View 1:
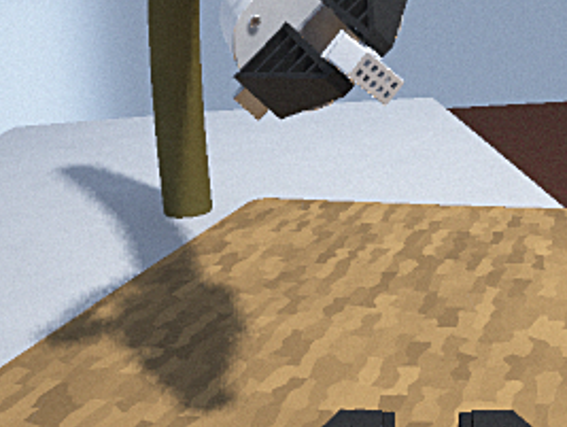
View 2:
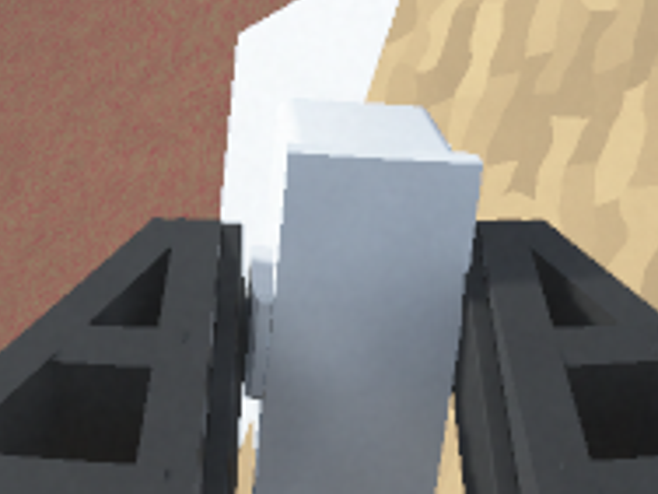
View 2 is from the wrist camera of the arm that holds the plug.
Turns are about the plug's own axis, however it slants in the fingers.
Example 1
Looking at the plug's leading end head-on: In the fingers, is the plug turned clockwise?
No
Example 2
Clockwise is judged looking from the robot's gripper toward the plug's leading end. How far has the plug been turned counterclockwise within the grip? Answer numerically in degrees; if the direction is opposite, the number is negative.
-5
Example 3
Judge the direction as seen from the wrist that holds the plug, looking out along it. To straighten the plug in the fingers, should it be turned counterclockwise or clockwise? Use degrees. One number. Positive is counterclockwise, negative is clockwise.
5
